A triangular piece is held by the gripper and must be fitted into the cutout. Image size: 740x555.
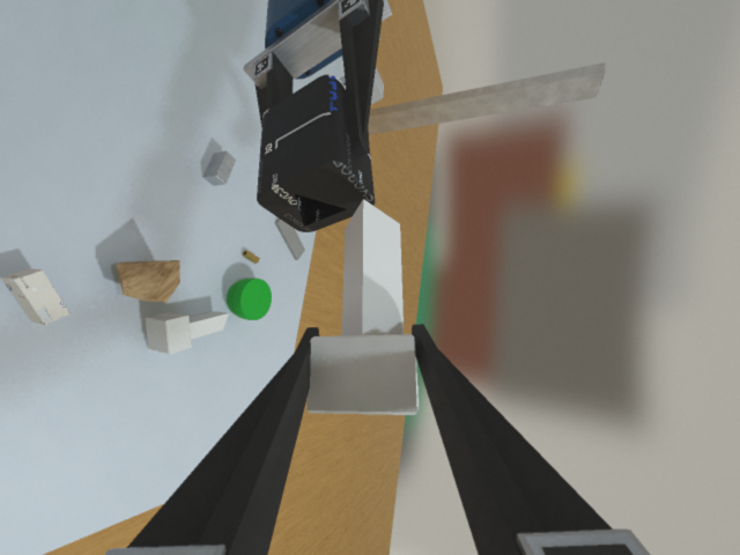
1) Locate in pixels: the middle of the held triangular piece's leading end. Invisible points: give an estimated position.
(369, 216)

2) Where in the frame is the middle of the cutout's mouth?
(315, 210)

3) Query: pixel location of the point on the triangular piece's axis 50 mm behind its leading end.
(369, 314)

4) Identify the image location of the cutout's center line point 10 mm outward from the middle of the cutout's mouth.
(315, 226)

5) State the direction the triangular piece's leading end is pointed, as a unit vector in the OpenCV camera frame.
[0.00, -0.95, 0.31]

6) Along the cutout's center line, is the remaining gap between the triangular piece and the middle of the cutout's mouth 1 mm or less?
No

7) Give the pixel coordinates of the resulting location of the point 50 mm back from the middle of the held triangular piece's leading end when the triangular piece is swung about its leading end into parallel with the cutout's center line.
(378, 311)

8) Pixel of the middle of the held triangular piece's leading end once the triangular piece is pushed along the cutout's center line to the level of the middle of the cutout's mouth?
(367, 195)

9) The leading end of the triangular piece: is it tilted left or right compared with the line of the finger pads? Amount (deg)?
Right, 2°

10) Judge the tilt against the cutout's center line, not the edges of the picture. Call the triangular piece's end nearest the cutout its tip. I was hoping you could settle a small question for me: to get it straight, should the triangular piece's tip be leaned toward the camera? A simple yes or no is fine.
No

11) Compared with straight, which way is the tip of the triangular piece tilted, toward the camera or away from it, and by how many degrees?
Toward the camera, 5°

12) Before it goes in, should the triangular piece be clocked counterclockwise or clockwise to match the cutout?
counterclockwise

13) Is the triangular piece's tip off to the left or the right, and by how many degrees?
The right, 4°

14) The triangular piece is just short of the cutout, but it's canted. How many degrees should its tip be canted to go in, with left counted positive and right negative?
+4°

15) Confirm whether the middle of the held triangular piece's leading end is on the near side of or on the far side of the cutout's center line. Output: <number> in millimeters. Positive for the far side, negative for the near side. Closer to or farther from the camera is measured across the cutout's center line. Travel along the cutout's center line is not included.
-11.6

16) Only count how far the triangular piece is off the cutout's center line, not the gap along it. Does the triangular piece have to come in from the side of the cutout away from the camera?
No
